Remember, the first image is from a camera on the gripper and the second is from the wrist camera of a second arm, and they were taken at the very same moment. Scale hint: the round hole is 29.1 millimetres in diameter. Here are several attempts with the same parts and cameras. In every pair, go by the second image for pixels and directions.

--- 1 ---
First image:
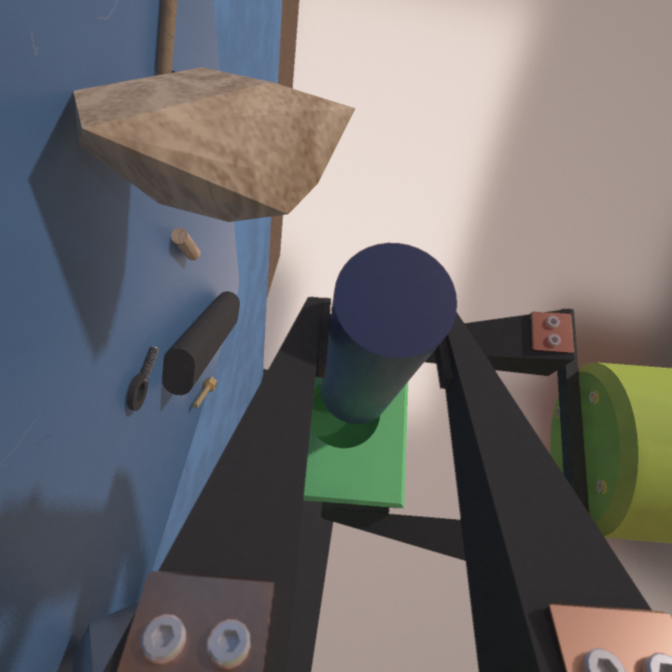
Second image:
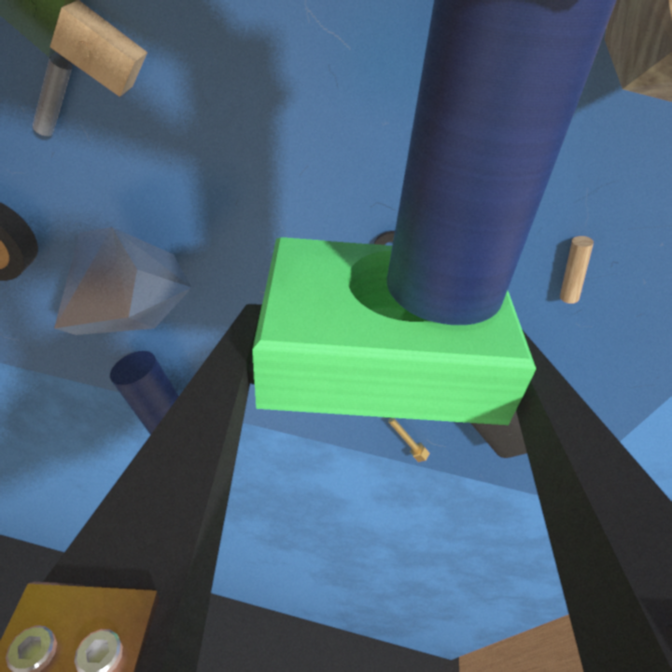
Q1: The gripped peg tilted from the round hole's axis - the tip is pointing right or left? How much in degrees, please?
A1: 0°

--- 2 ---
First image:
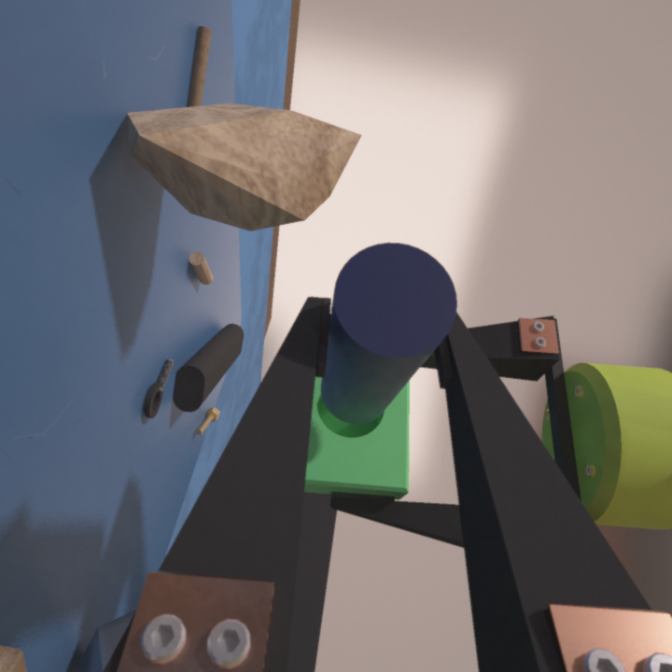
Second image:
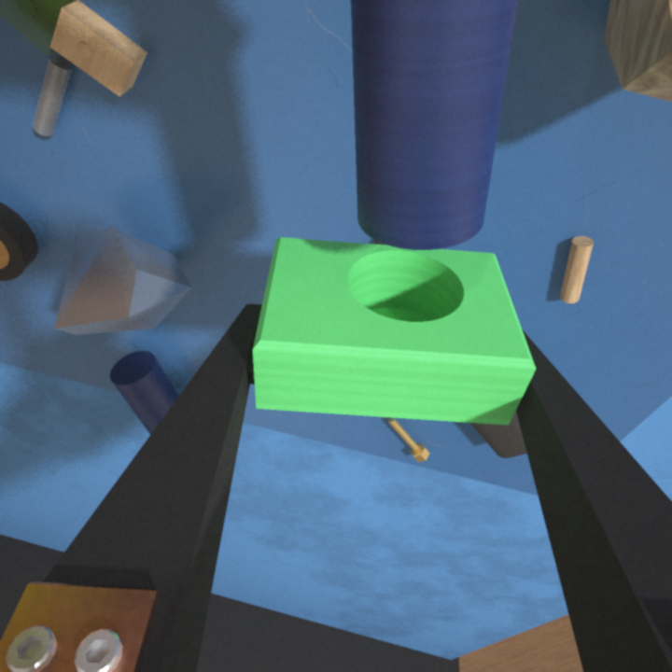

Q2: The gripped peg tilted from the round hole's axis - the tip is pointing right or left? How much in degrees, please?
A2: right, 7°
